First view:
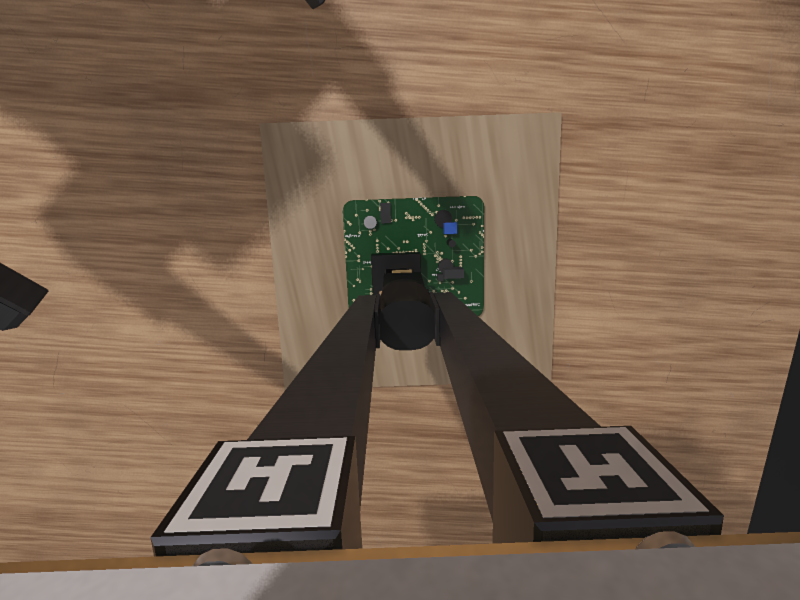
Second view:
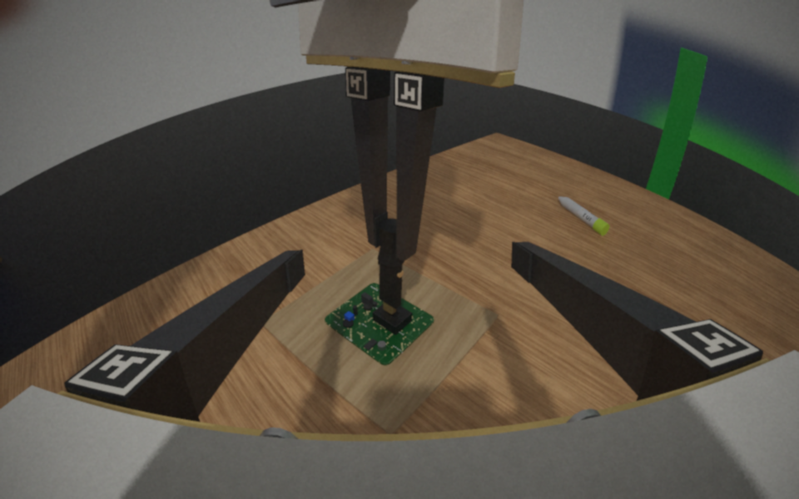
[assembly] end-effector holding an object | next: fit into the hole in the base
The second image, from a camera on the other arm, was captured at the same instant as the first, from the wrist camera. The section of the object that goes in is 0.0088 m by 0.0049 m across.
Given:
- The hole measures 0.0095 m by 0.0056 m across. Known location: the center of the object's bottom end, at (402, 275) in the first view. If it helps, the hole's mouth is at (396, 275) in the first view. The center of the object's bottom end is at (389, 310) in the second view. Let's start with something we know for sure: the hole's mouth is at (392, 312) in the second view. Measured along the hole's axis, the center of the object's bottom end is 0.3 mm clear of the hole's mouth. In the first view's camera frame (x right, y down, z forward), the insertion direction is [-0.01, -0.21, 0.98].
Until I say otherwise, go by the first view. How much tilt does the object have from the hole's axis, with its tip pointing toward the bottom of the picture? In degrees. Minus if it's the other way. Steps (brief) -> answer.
Tip at (402, 275)
50 mm back along its center line: (405, 306)
If it were straight, that would be at (405, 298)
The difference has a component of 8.0 px toward the bottom of the picture
At about 2.9 px/mm, that's 8.0 / 2.9 = 2.8 mm
Its back end leans asin(2.8 / 50) = 3° that way, so its tip points toward the top of the picture
Answer: -3
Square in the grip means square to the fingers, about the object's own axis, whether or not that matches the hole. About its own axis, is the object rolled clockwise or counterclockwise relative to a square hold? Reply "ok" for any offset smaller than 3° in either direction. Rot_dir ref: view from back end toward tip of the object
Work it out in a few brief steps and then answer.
Across its tip, its midline runs from (392, 275) to (411, 274)
Square in the fingers, that would run from (392, 275) to (411, 274)
So it's rolled about 0°
Answer: ok
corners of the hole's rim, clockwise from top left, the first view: (385, 269), (406, 268), (407, 281), (386, 281)
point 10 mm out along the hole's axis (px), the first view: (396, 278)
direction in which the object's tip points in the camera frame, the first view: [-0.01, -0.26, 0.96]
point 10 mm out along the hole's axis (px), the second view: (392, 302)
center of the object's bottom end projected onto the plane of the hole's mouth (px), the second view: (389, 310)
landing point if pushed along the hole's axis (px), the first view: (402, 275)
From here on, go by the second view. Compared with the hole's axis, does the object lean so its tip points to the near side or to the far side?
near side
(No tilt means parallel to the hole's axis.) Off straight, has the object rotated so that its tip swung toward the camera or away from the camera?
Toward the camera
